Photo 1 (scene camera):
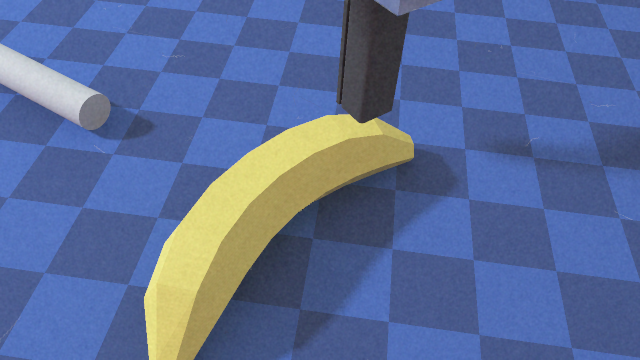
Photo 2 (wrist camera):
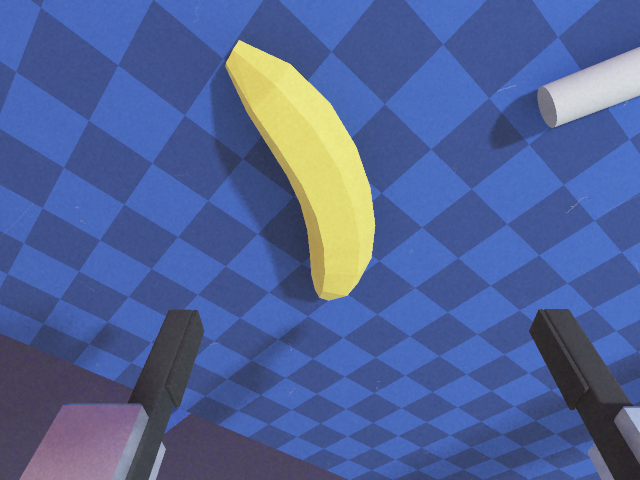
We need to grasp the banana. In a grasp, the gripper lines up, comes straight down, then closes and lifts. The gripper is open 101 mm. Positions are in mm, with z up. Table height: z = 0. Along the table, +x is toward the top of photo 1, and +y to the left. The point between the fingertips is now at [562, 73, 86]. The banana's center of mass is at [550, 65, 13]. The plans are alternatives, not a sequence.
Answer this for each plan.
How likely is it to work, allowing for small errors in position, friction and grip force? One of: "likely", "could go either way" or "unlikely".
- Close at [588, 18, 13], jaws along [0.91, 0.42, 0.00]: unlikely
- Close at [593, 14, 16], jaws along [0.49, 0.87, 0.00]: unlikely
